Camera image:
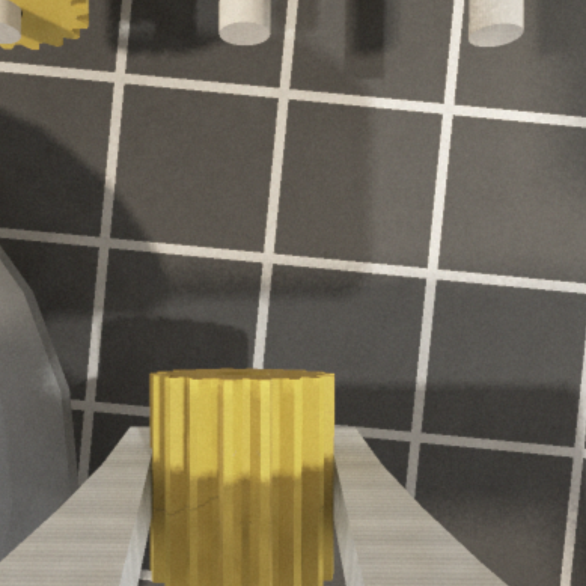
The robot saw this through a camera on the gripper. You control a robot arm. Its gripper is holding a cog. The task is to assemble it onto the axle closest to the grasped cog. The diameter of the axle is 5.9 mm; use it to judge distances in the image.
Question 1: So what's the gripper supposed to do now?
It's lined up and straight, so push it straight on.
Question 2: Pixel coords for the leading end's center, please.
(242, 373)
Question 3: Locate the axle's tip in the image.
(244, 34)
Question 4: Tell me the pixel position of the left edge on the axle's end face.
(219, 33)
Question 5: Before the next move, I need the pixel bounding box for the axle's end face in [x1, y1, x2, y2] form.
[219, 21, 269, 45]
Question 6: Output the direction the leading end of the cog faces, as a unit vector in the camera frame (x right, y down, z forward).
[0.00, -1.00, -0.01]
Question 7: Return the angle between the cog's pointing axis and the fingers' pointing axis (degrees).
68°
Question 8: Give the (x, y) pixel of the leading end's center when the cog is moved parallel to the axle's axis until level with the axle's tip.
(244, 33)
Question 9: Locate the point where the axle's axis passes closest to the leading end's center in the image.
(242, 373)
